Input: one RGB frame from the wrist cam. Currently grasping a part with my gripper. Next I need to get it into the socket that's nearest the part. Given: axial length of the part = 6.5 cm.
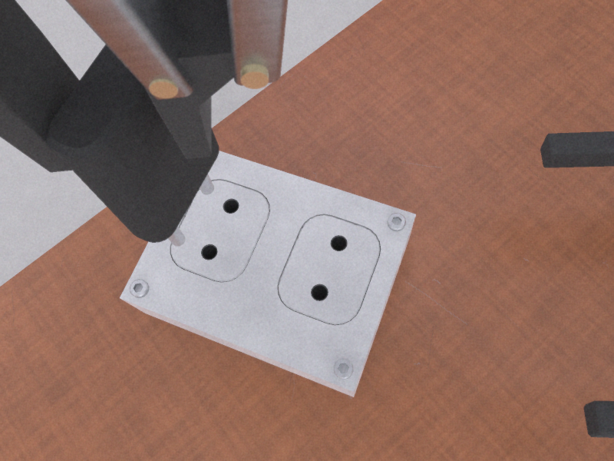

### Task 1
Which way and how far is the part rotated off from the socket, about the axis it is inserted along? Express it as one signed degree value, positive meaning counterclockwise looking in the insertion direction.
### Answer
-2°

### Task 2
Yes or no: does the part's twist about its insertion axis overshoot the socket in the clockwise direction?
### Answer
Yes

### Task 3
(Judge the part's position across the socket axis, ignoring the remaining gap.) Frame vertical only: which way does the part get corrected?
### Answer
Toward the top

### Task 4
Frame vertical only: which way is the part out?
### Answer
Toward the bottom

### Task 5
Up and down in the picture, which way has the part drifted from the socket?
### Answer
Down

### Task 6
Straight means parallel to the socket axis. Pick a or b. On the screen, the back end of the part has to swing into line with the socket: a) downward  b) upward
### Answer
a

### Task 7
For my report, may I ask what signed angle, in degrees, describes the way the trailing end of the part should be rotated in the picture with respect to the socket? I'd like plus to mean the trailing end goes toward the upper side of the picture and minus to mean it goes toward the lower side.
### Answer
-2°

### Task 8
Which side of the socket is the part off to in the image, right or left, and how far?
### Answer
Left, 2 mm

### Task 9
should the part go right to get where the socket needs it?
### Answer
yes

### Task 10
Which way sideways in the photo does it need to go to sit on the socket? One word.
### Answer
right

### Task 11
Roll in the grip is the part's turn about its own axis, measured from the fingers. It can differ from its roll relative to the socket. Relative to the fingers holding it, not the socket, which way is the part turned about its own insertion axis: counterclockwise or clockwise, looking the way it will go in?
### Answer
Clockwise

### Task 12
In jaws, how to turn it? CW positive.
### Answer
-28°
